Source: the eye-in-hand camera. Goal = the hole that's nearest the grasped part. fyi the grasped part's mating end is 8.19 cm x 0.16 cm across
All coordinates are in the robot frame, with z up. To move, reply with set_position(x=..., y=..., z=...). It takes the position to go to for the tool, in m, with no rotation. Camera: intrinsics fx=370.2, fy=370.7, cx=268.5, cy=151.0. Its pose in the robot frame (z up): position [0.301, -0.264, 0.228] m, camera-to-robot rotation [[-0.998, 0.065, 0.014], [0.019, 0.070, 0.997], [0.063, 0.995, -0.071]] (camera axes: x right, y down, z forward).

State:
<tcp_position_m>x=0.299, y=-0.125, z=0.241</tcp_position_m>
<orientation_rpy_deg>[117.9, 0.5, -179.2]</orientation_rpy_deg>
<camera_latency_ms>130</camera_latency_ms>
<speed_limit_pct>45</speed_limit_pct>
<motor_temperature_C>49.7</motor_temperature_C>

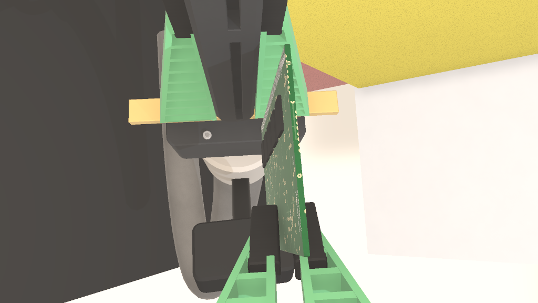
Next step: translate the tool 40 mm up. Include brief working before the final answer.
Now at x=0.299, y=-0.125, z=0.241
Move by x=0.000, y=0.000, z=0.040
x: 0.299 + 0.000 = 0.299
y: -0.125 + 0.000 = -0.125
z: 0.241 + 0.040 = 0.281
Answer: set_position(x=0.299, y=-0.125, z=0.281)
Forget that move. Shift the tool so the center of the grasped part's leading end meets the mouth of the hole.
set_position(x=0.312, y=-0.123, z=0.238)
